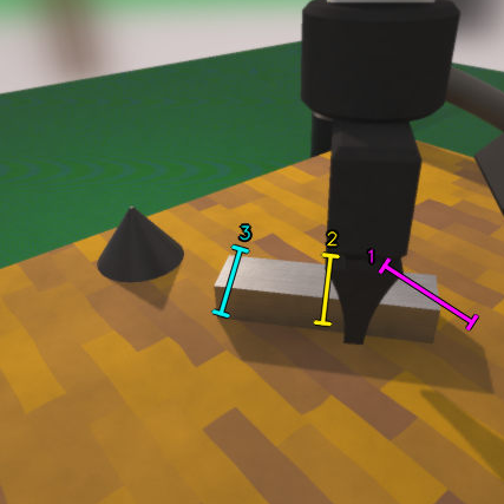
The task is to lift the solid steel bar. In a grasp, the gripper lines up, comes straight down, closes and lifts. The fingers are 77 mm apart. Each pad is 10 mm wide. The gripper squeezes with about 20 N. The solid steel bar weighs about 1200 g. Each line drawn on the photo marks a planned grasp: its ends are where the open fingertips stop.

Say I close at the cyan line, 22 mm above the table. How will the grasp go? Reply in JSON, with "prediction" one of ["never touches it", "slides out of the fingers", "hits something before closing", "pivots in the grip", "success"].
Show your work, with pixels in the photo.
Open fingertips: [220, 313] and [240, 249]
Way in: clear.
The fingers overlap it by 6 mm from their tips.
Width at the pads: 38 mm
Once gripped, the pads press on it about 5° from head-on.
Weight: about 1200 g
Center of mass: [325, 296], 66 mm horizontally from the middle of where it's gripped
That's more twist than the pads can resist.
Answer: {"prediction": "pivots in the grip"}
